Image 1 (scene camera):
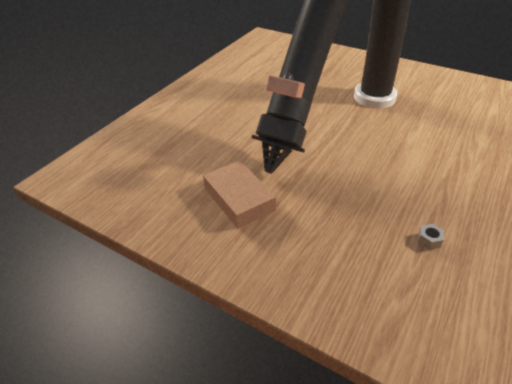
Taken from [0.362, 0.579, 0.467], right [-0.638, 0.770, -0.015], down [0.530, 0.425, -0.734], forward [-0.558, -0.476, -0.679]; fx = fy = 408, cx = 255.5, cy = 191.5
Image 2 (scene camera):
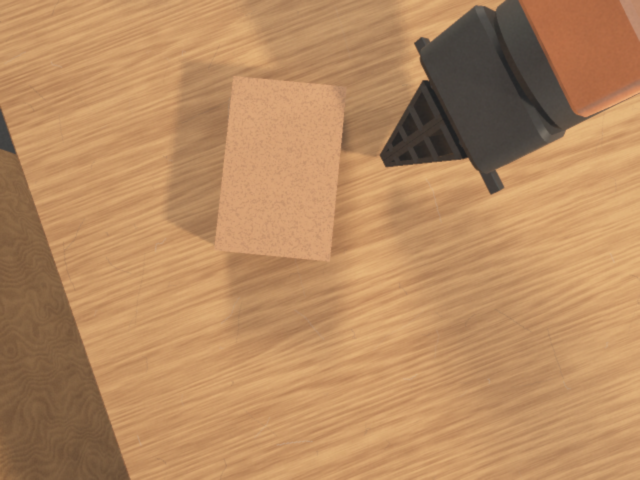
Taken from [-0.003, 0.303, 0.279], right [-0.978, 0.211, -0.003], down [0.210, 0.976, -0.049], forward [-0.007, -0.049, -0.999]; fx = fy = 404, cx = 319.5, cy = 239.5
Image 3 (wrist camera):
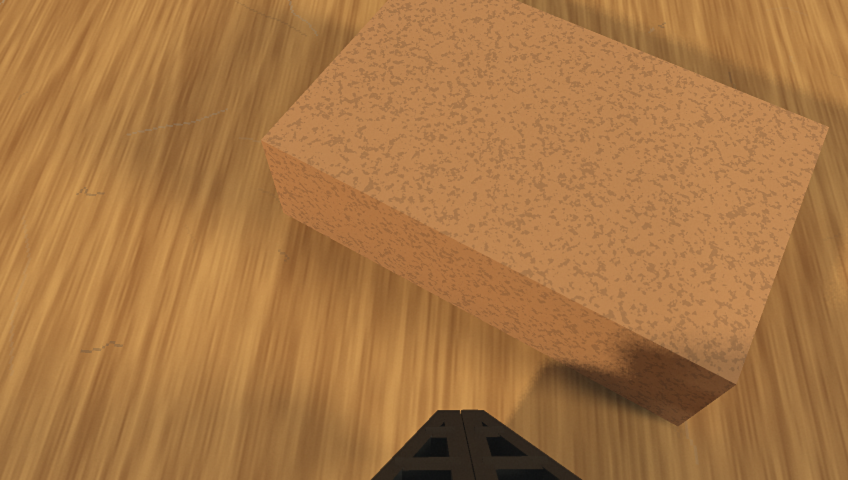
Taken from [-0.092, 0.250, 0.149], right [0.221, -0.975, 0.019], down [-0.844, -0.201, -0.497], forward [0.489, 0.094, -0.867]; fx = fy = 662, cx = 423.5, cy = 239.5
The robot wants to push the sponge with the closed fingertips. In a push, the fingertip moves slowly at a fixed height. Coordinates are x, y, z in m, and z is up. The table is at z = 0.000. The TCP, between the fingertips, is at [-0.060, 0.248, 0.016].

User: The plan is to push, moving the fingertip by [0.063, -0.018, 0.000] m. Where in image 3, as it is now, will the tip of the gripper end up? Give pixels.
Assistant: [581, 203]

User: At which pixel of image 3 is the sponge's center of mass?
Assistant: [538, 172]

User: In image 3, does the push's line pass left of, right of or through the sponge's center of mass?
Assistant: Right of it

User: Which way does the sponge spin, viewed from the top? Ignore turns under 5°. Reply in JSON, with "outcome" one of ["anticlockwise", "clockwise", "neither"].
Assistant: {"outcome": "anticlockwise"}

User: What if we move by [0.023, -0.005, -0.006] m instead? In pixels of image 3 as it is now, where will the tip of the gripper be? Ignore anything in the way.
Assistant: [500, 351]

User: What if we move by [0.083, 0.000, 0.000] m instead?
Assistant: [522, 126]

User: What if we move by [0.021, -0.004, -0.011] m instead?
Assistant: [492, 367]
